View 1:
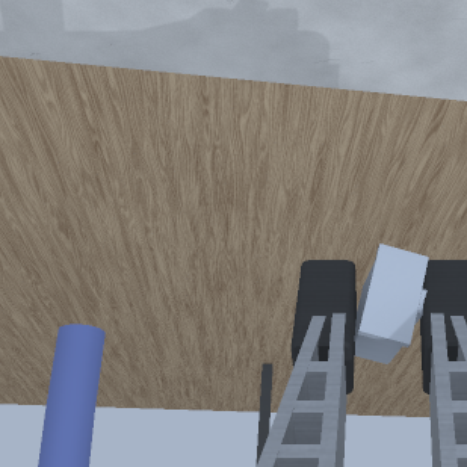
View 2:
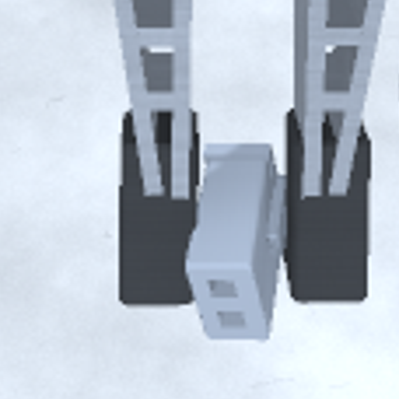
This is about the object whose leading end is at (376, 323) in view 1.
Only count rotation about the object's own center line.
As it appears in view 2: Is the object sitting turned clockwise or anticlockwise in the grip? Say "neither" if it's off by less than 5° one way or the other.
anticlockwise

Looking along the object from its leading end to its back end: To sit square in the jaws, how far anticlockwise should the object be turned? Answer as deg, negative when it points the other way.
-12

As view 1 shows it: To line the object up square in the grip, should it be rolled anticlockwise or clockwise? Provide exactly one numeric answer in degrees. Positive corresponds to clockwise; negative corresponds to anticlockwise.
-12

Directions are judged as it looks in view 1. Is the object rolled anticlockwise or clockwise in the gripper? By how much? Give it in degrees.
clockwise, 12°
